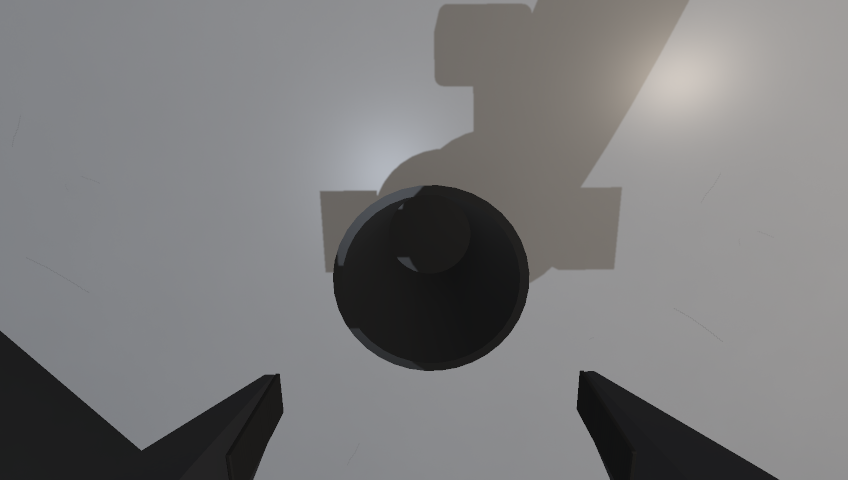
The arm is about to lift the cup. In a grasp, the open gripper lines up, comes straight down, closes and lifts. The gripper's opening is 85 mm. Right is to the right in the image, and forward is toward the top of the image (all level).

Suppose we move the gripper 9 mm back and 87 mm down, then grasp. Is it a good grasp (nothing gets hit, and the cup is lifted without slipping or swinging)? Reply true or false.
true
